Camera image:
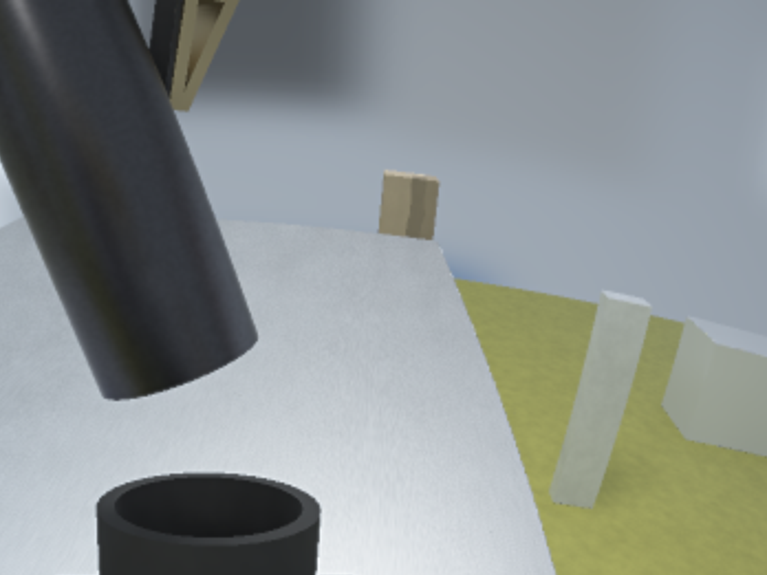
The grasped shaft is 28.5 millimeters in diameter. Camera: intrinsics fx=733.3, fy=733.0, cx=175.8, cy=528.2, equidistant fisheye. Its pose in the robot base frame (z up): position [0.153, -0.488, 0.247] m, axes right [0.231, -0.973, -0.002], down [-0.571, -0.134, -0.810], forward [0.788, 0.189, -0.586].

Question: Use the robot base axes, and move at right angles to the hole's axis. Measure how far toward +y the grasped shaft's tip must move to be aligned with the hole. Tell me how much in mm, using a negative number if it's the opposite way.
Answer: -5

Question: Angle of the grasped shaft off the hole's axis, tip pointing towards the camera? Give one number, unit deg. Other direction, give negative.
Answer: -7.8

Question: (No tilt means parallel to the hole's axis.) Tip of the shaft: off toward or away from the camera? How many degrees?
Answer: Away, 7.8°

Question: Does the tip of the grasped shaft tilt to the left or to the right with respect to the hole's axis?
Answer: right

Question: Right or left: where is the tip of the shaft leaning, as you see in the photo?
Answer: right

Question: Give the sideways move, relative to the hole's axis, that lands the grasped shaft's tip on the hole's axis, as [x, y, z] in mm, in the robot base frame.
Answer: [2.0, -5.1, -0.2]

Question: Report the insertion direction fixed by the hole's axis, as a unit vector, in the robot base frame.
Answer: [-0.26, -0.06, -0.96]

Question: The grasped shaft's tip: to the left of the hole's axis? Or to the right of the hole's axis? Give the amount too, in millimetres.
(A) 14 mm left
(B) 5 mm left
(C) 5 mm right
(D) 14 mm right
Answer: B

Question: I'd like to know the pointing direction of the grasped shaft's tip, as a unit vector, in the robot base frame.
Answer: [-0.05, -0.37, -0.93]

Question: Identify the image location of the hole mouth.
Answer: [208, 503]

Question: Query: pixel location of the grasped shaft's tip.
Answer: [178, 362]

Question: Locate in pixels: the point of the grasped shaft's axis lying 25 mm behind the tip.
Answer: [123, 225]

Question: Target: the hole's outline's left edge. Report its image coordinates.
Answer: [115, 502]

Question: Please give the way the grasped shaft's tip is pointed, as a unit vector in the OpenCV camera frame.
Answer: [0.35, 0.83, 0.44]

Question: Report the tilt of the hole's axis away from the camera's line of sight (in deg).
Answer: 71.4°

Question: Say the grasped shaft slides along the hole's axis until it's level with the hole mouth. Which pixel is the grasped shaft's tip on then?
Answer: [178, 505]

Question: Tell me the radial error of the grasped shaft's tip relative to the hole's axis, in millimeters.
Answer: 5 mm
